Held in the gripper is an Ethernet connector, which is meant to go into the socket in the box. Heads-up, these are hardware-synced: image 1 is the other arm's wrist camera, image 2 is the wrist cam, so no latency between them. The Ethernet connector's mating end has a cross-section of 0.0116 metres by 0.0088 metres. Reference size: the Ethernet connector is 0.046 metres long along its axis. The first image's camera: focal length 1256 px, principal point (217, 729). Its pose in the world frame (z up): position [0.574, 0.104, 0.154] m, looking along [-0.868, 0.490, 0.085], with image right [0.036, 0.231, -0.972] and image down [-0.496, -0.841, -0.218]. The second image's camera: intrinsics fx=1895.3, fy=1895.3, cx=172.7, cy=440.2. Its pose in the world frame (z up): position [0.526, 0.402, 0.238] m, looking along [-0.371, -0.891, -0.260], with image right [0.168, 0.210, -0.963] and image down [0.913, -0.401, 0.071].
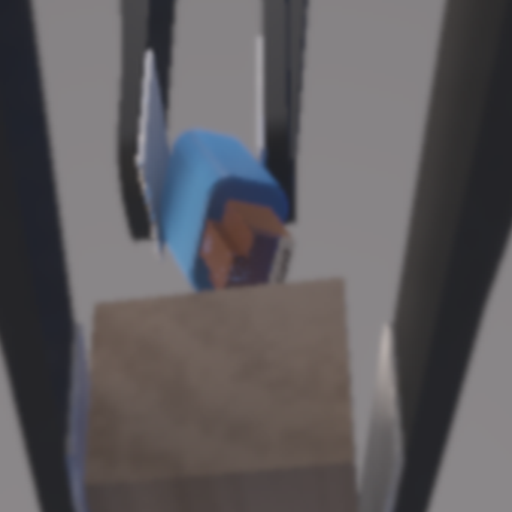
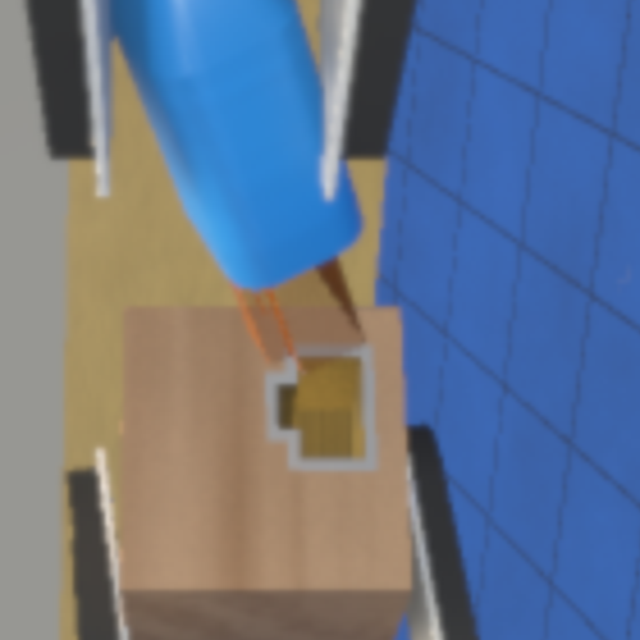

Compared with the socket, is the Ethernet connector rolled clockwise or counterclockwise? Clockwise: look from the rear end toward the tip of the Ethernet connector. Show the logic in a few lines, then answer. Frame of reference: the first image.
Across its tip, its midline runs from (253, 318) to (274, 238)
Matched to the socket, that would run from (269, 317) to (257, 238)
So it's rolled about 25° counterclockwise
Final answer: Counterclockwise
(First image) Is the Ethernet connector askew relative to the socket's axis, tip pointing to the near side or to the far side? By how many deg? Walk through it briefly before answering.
Tip at (263, 279)
30 mm back along its center line: (215, 210)
If it were straight, that would be at (262, 143)
The difference has a component of 53.2 px to the far side
At about 5.6 px/mm, that's 53.2 / 5.6 = 9.5 mm
Its rear end leans asin(9.5 / 30) = 18° that way, so its tip points to the near side
Final answer: Near side, 18°
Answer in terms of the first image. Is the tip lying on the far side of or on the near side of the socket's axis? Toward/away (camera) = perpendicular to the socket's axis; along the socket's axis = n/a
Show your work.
The first image: tip at (263, 279), socket at (292, 406)
The second image: tip at (311, 324), socket at (330, 407)
Let g be the gap along the axis, d the offset away from the first image's camera, and s the offset to the right in the first image
s ≈ -3.6 mm
In the first image it looks 17.7 mm out along the axis: 0.72 g - 0.7 d - 0.01 s = 17.7
In the second image it looks 7.5 mm out along the axis: 0.4 g + 0.89 d + 0.24 s = 7.5
Solving: g = 23.4 mm, d = -1.1 mm
Final answer: Near side
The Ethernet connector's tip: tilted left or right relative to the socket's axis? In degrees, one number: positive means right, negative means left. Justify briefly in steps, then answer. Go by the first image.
Tip at (263, 279)
30 mm back along its center line: (215, 210)
If it were straight, that would be at (262, 143)
The difference has a component of 49.0 px left
At about 6.36 px/mm, that's 49.0 / 6.36 = 7.7 mm
Its rear end leans asin(7.7 / 30) = 15° that way, so its tip points right
Final answer: 15
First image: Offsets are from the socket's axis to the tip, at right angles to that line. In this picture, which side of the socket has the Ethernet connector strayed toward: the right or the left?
It has strayed toward the left.
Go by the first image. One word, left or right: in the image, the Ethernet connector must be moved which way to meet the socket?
right
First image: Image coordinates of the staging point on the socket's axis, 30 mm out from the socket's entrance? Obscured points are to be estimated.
(288, 252)
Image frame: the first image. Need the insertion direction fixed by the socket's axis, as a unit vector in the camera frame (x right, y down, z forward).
[-0.01, 0.87, -0.50]
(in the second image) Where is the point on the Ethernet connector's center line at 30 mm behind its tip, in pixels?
(228, 90)
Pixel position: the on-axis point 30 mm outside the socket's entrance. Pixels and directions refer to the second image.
(352, 280)
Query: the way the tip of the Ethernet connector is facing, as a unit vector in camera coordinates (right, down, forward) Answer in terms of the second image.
[0.29, 0.62, 0.73]
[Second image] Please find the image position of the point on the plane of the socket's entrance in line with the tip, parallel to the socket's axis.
(298, 419)
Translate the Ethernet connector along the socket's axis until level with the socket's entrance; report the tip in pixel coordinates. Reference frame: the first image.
(265, 401)
